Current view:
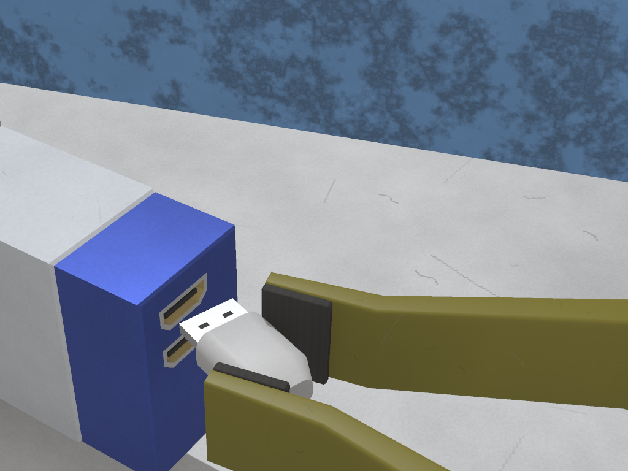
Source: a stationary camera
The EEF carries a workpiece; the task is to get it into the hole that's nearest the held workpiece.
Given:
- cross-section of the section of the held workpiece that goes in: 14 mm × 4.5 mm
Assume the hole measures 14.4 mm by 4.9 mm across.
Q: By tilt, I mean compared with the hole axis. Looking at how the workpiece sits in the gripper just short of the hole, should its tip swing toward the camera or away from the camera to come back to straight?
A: Its tip should swing 15.6° toward the camera.
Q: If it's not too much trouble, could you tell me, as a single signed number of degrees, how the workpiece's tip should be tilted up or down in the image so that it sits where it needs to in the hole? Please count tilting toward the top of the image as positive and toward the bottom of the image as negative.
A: -13.7°
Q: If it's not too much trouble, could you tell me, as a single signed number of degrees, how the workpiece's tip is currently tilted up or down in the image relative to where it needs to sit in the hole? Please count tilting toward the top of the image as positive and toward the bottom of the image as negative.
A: +13.7°
